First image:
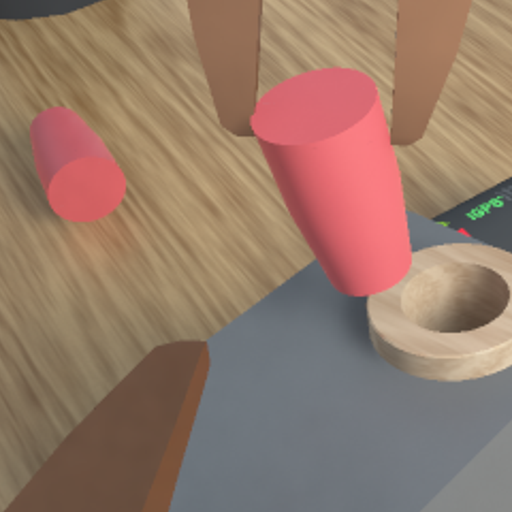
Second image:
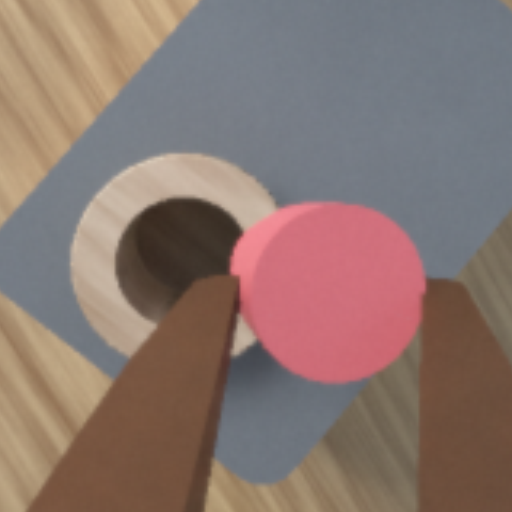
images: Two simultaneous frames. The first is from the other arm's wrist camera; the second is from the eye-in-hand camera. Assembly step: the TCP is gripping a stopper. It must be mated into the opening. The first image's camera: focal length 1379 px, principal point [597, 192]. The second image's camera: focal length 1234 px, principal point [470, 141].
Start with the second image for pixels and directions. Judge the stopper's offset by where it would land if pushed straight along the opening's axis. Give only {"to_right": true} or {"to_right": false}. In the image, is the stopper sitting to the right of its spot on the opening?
{"to_right": true}

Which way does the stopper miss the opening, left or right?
right

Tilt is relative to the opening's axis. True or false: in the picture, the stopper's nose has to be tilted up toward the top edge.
True

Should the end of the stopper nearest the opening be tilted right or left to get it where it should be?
right

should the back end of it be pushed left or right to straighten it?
left

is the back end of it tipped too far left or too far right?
right
